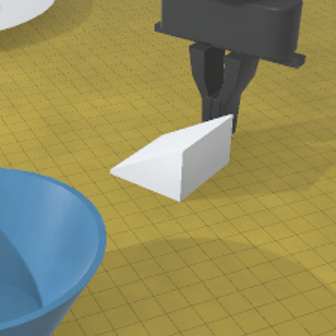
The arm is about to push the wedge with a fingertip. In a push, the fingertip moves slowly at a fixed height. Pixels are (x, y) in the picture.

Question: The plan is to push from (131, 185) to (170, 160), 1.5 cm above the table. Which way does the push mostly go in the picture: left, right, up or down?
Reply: right

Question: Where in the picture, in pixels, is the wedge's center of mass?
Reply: (181, 155)

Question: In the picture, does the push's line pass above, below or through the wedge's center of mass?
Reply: Through it

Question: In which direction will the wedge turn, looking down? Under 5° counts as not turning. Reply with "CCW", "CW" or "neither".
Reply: neither
